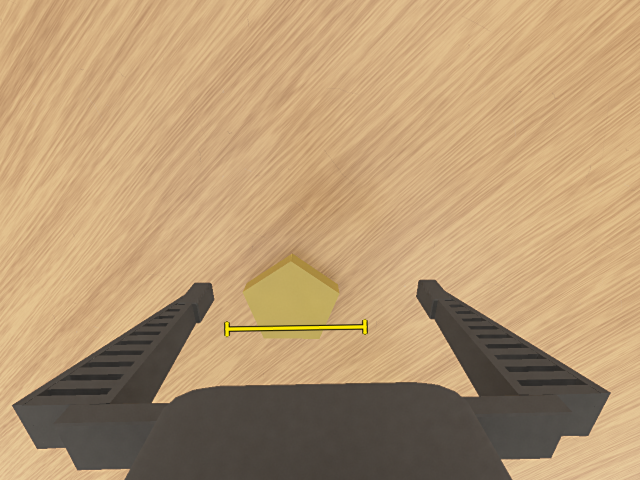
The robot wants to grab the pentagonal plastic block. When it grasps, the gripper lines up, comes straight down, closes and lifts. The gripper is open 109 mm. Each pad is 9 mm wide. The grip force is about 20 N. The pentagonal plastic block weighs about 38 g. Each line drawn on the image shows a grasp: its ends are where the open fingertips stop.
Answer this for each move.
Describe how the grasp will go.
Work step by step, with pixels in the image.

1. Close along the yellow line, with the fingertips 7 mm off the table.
Open fingertips: (227, 329) and (364, 326)
Way in: clear.
The fingers overlap it by 7 mm from their tips.
Width at the pads: 48 mm
Once gripped, the pads press on it about 20° from head-on.
Weight: about 38 g
Center of mass: (292, 301), 26 mm horizontally from the middle of where it's gripped
The pads can hold that.
Answer: It's held firmly, and lifts cleanly.
